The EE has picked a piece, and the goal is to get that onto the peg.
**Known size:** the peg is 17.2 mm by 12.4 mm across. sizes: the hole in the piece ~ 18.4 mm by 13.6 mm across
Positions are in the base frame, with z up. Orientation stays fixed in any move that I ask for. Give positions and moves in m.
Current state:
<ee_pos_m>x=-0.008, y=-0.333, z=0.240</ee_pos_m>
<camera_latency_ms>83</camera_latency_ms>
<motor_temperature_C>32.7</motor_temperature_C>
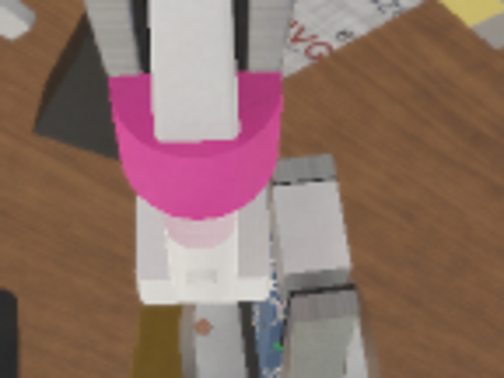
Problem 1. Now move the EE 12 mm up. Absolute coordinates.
x=-0.008, y=-0.333, z=0.252

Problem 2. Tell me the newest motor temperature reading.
32.7 C
